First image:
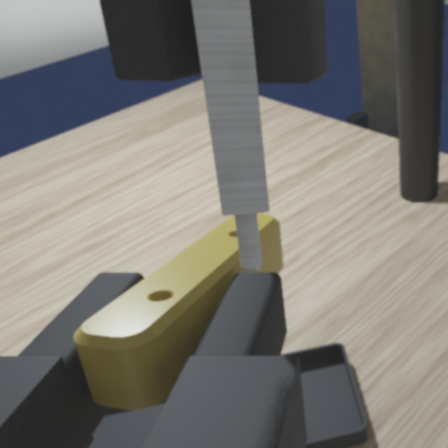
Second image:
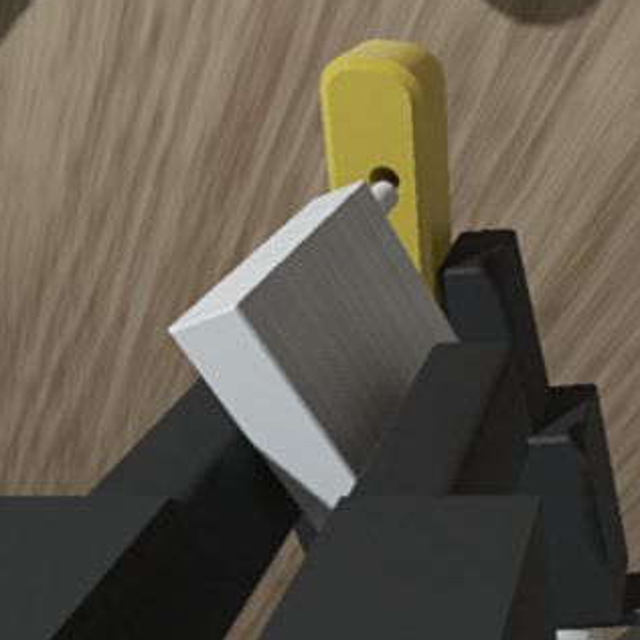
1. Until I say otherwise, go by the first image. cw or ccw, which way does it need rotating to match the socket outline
cw
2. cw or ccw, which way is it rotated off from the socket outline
ccw
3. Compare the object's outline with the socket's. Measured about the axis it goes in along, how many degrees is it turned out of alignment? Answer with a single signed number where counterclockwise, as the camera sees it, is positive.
+27 degrees
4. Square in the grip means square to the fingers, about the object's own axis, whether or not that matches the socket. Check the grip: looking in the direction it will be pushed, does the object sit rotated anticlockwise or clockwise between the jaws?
It sits rotated anticlockwise between the jaws.
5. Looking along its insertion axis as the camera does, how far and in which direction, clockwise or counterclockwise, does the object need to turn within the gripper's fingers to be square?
It needs to turn 21° clockwise in the fingers.
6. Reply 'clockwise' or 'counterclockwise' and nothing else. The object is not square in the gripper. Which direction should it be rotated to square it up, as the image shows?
clockwise
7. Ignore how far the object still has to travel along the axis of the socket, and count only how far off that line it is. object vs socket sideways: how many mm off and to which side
12.3 mm, right
